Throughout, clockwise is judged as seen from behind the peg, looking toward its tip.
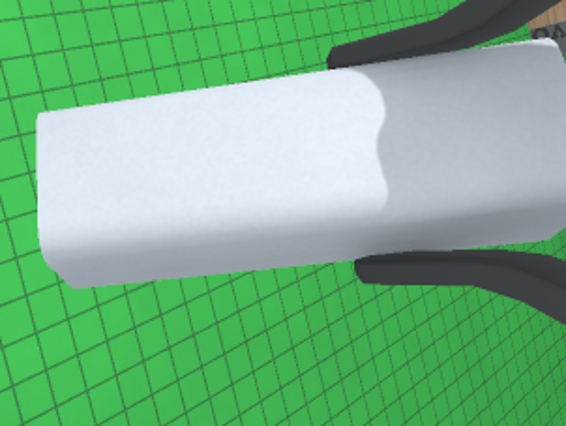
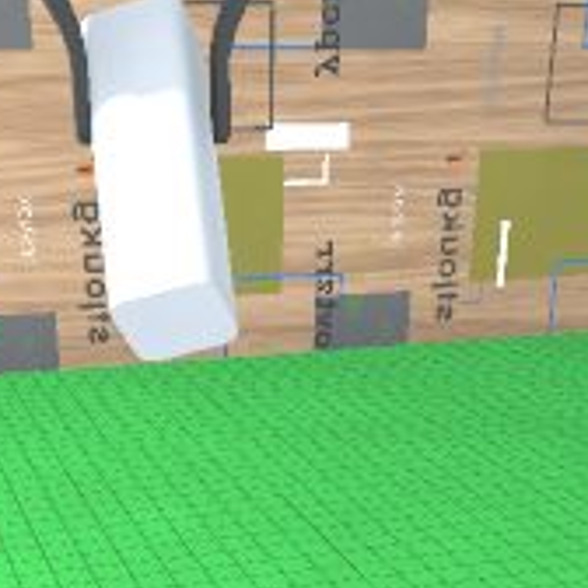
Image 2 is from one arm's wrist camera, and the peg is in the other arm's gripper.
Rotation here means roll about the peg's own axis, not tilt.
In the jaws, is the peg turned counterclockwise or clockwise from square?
Clockwise
